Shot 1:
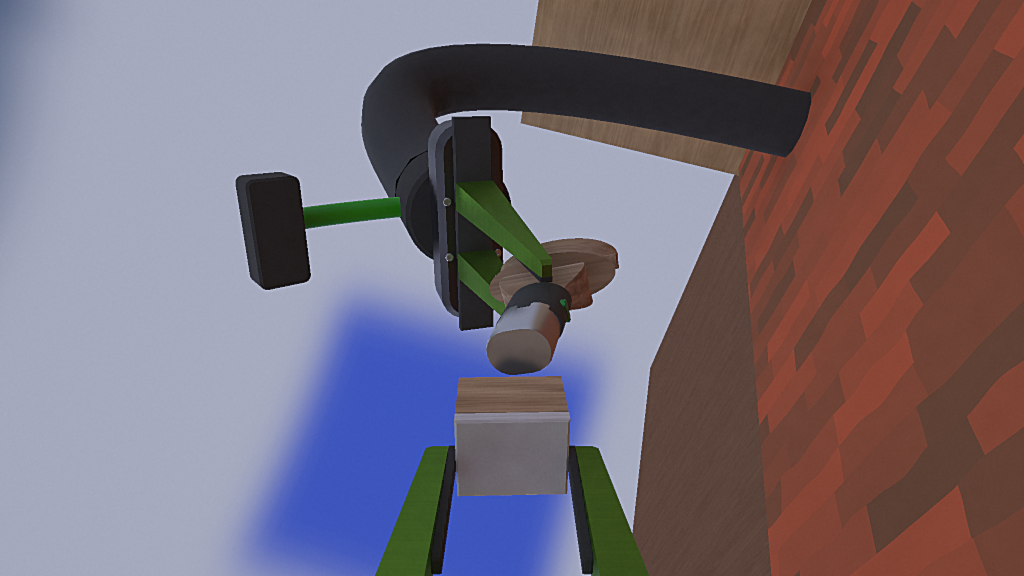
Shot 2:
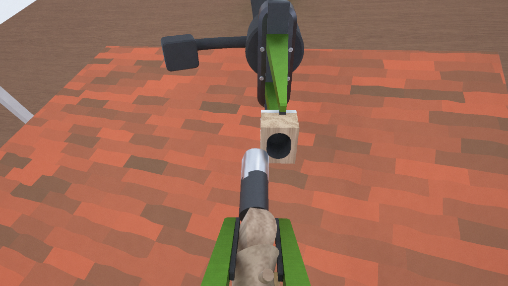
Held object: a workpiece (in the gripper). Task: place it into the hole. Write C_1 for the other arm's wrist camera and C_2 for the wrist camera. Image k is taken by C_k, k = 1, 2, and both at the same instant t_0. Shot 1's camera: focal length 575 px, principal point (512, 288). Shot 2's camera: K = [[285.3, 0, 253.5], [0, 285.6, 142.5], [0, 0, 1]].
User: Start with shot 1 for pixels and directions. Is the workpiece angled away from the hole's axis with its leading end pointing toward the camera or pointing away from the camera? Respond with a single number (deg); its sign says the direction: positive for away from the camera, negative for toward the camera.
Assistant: -1
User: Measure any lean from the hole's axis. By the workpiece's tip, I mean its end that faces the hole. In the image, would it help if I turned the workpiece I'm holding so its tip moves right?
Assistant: Yes
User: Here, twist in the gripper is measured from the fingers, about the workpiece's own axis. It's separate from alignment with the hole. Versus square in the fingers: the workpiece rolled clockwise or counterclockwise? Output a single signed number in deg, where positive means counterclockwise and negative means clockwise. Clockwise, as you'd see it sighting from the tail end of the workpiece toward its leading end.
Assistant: -15
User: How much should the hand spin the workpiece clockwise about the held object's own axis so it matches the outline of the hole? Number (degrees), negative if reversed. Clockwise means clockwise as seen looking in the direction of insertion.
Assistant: -15
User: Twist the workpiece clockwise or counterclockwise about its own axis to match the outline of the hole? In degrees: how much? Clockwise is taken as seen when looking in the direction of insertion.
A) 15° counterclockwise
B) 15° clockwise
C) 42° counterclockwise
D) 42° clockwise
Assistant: A
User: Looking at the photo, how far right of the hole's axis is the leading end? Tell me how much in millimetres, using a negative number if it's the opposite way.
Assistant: 3.9
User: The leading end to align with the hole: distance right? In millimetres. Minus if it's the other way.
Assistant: -3.9
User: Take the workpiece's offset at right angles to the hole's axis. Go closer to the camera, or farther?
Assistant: Farther.
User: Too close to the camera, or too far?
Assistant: Too close.
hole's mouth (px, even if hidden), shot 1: (510, 412)
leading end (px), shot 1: (518, 352)
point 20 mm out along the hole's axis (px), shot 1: (508, 380)
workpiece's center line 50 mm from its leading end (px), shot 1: (543, 297)
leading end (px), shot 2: (255, 157)
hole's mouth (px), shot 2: (278, 146)
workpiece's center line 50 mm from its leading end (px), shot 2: (253, 226)
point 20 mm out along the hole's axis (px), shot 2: (280, 164)
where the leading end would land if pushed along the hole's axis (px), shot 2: (255, 149)
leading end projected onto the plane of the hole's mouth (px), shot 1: (519, 366)
